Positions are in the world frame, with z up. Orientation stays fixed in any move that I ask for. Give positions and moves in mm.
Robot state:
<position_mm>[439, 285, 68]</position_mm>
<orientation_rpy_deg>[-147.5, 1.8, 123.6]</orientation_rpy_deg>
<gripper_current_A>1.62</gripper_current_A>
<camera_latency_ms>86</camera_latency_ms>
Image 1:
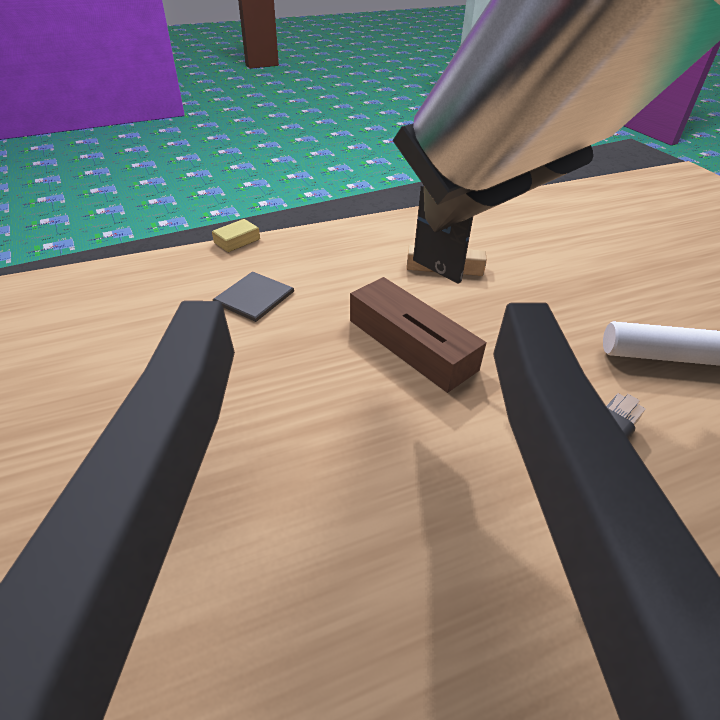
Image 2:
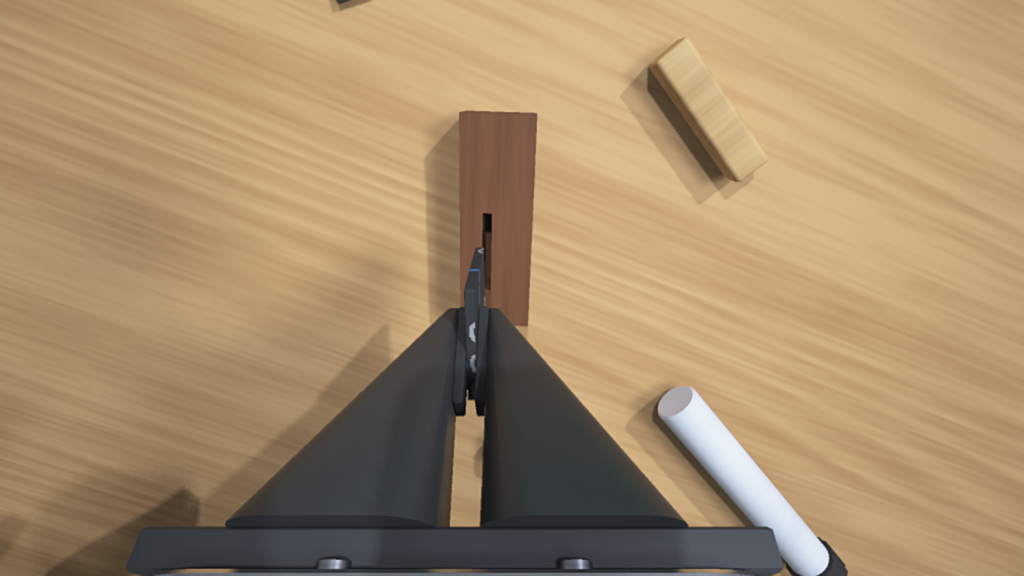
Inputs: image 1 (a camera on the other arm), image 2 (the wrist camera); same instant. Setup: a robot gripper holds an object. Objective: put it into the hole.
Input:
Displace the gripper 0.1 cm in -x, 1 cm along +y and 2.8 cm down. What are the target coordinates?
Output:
[438, 295, 40]

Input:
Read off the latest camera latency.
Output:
86 ms
